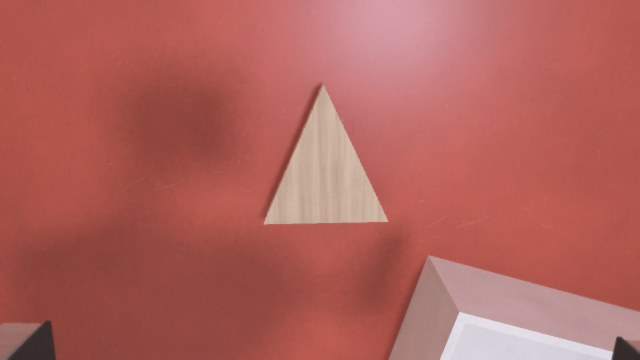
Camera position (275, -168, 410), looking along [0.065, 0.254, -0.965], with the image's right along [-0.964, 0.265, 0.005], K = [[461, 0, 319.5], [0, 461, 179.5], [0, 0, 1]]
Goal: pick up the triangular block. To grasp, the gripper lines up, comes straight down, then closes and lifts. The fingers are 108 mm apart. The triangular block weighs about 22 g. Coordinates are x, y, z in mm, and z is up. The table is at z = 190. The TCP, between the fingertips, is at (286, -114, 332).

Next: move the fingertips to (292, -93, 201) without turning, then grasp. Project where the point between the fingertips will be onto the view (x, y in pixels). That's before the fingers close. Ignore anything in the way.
(324, 219)

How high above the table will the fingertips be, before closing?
11 mm

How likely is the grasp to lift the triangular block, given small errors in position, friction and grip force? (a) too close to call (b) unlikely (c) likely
a
